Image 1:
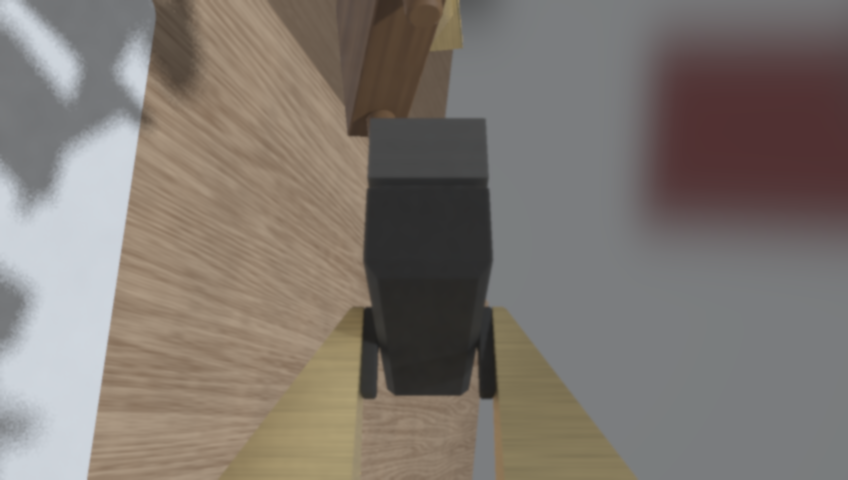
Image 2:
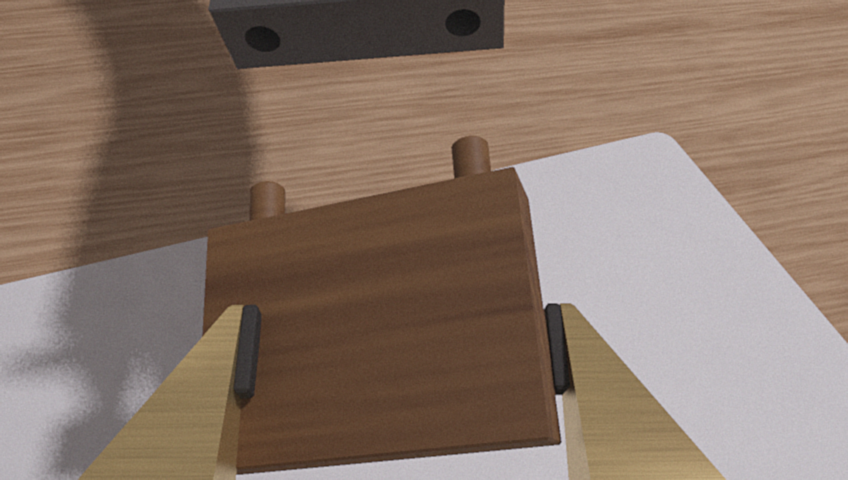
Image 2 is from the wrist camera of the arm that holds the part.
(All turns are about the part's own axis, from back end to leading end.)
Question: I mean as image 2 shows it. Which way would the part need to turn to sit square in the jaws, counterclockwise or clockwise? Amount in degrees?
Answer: 20 deg clockwise
